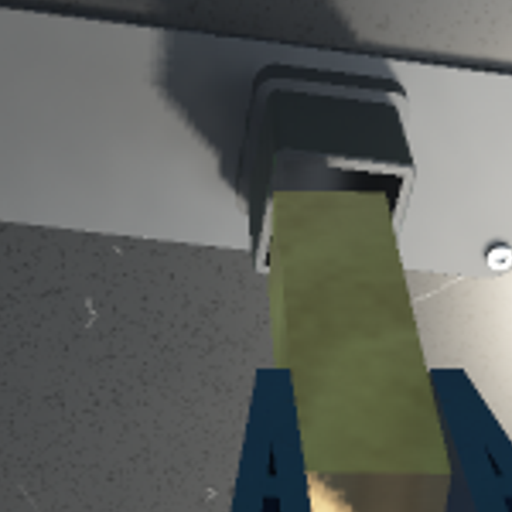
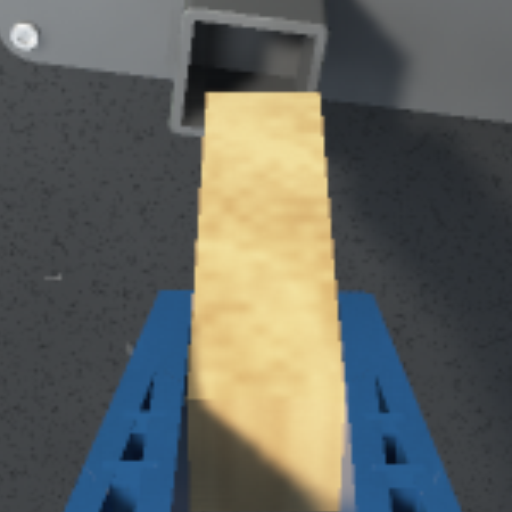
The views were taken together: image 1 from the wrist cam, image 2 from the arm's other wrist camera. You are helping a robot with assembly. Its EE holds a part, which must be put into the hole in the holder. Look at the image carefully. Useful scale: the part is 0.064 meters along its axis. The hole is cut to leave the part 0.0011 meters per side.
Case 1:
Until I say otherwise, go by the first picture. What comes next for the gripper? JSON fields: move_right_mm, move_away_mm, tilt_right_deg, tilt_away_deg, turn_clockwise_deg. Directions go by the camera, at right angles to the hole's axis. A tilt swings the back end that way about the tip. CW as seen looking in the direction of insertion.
{"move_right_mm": 1.6, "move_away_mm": 3.9, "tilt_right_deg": 0, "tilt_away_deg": 1, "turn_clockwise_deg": 8}
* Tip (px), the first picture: (325, 241)
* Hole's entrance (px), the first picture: (332, 221)
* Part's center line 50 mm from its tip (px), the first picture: (357, 450)
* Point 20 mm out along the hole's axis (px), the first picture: (345, 289)
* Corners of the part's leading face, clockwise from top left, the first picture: (273, 191), (385, 192), (374, 288), (268, 287)
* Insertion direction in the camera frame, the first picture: [0.00, -0.65, 0.76]
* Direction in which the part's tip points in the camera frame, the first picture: [0.01, -0.64, 0.77]
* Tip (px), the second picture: (262, 140)
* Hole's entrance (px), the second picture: (247, 81)
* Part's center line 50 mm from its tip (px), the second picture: (264, 368)
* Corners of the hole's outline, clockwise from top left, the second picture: (194, 20), (316, 36), (297, 140), (180, 125)
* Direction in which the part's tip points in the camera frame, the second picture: [-0.01, -0.52, 0.85]
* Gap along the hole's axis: 11.8 mm
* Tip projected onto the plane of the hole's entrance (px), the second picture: (263, 101)
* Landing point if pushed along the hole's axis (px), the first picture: (318, 202)
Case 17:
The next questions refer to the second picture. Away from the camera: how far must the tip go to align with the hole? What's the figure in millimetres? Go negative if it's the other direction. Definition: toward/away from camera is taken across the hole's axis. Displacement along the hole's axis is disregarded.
-3.3
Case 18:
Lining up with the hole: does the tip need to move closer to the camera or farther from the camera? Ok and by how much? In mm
Closer, 3.3 mm
